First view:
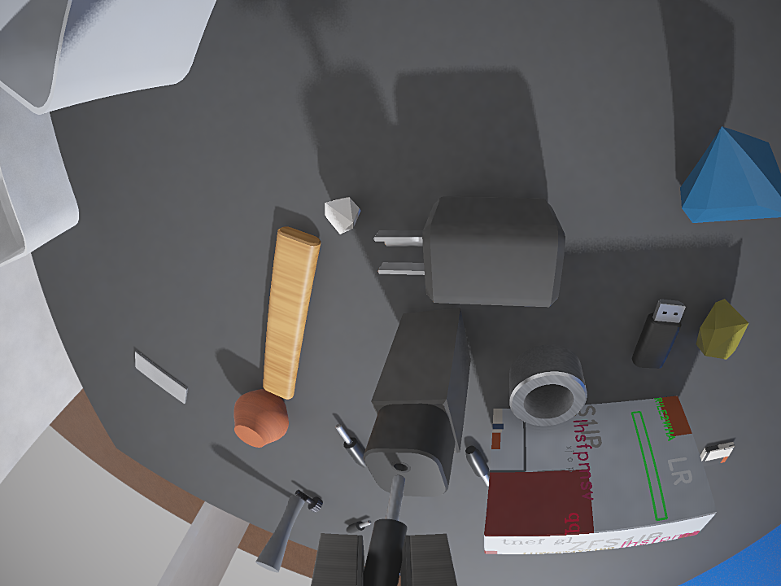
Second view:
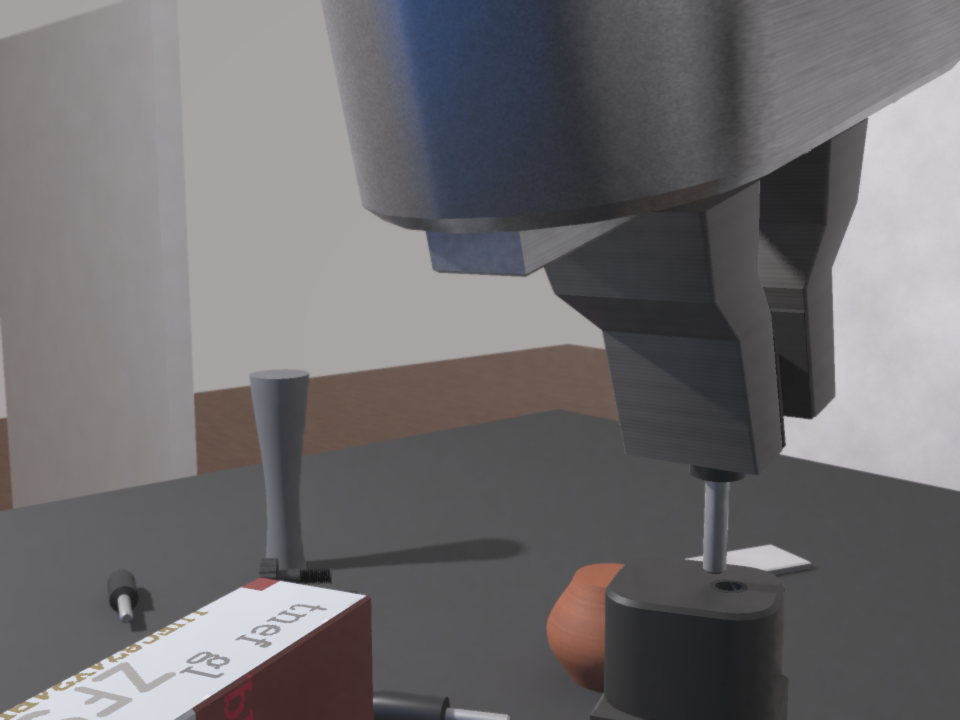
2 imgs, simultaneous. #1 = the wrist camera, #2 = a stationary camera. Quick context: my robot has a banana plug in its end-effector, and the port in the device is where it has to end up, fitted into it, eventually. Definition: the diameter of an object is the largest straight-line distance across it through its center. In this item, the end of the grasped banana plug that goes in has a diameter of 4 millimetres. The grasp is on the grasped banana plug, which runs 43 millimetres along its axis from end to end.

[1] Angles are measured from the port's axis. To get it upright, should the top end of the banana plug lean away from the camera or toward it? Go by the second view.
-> away
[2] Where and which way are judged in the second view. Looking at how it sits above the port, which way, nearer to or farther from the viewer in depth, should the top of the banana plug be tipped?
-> Away from the viewer
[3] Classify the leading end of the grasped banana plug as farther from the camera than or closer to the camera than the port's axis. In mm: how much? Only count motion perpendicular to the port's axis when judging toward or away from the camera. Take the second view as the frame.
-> Farther, 1 mm
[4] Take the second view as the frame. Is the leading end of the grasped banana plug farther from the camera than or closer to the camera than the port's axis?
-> Farther
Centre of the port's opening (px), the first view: (400,467)
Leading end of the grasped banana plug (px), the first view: (399,477)
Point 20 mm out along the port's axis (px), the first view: (385,521)
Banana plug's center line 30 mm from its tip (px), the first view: (383,562)
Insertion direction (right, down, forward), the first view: [0.23, -0.52, 0.83]
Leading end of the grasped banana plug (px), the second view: (714,570)
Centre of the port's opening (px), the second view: (728,586)
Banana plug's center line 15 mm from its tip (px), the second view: (717,489)
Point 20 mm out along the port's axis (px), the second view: (731,473)
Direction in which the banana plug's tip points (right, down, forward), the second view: [0.01, 0.97, 0.23]
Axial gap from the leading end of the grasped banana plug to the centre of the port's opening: 2 mm
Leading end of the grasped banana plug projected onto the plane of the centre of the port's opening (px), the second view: (714,583)
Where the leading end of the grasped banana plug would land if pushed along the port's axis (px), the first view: (400,471)
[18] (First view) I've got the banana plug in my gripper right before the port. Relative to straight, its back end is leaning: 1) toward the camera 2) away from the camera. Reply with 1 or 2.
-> 1
